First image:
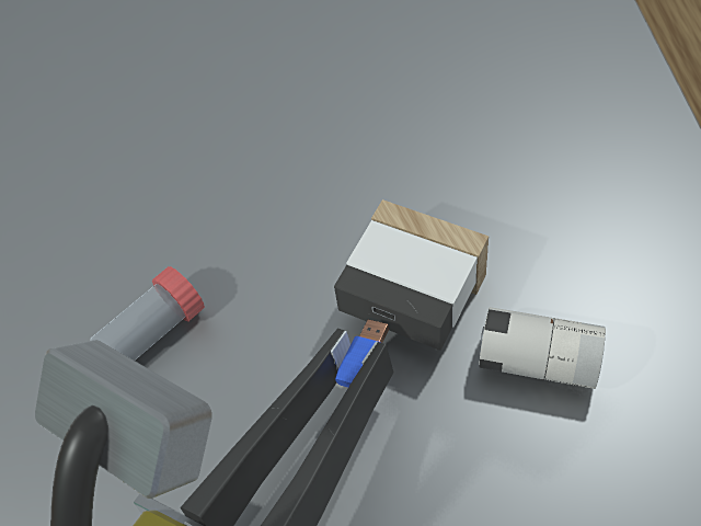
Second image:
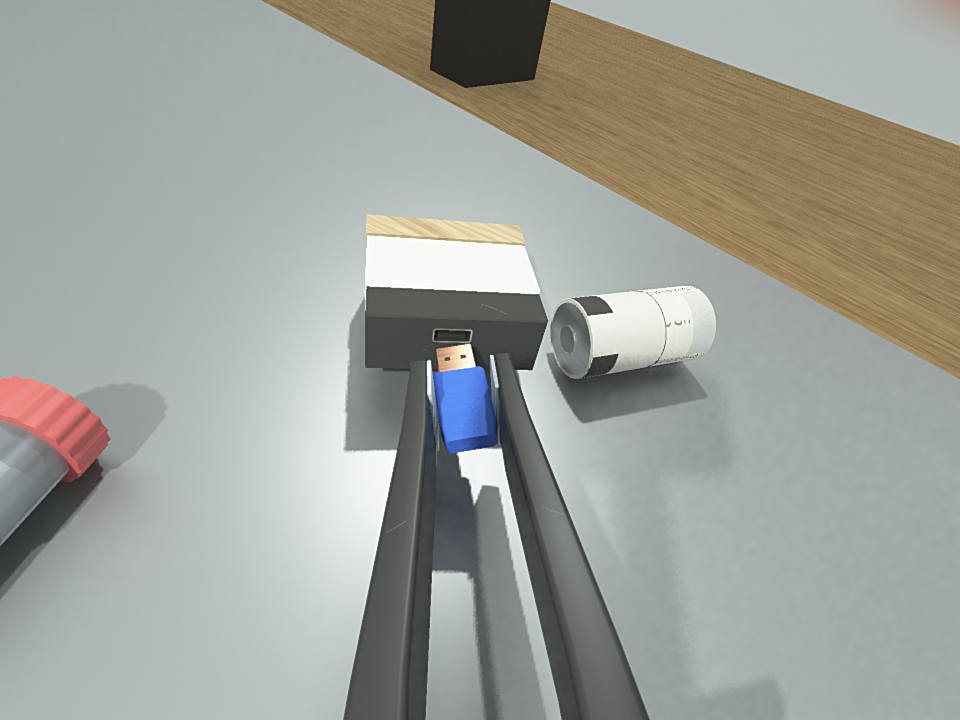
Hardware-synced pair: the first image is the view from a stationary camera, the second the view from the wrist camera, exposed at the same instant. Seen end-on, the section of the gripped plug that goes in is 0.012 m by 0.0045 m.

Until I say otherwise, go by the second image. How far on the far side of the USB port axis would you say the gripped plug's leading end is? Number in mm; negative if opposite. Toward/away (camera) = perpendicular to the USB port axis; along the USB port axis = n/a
1
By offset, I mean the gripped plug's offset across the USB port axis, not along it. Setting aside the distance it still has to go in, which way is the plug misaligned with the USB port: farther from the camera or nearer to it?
Farther
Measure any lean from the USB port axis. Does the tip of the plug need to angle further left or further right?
Further right
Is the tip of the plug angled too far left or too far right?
Too far left
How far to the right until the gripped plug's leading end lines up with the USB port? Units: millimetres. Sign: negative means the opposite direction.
0
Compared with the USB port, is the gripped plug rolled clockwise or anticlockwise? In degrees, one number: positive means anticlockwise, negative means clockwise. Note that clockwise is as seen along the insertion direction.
11
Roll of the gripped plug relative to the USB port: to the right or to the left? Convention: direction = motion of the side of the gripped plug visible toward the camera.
left
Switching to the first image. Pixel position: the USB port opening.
(383, 313)
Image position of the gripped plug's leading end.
(378, 323)
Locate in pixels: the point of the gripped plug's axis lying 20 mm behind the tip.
(363, 354)
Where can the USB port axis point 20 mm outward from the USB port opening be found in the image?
(367, 343)
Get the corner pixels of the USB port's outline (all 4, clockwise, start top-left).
(372, 306), (394, 315), (394, 320), (373, 311)
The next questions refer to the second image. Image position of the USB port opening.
(452, 335)
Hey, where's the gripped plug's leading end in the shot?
(453, 350)
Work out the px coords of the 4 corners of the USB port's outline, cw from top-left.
(434, 329), (471, 330), (469, 341), (433, 340)
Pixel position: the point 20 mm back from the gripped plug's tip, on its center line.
(462, 394)
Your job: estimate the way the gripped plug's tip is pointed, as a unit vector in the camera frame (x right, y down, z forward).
[-0.17, -0.70, 0.69]
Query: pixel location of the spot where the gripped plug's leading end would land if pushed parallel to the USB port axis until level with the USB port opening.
(451, 338)
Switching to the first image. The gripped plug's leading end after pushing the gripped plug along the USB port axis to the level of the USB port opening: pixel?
(383, 314)
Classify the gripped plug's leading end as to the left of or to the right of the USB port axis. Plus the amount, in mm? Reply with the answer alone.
0 mm
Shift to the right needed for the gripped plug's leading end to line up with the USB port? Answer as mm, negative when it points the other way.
0
